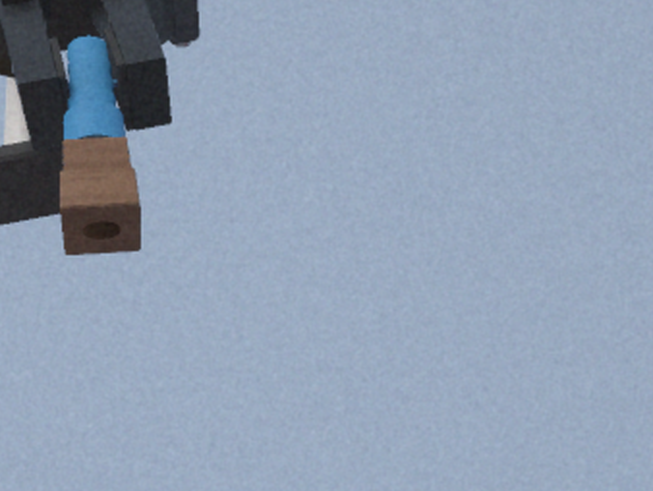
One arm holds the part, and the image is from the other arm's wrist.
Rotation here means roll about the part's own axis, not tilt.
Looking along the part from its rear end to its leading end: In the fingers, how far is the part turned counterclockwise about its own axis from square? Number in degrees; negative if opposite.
6
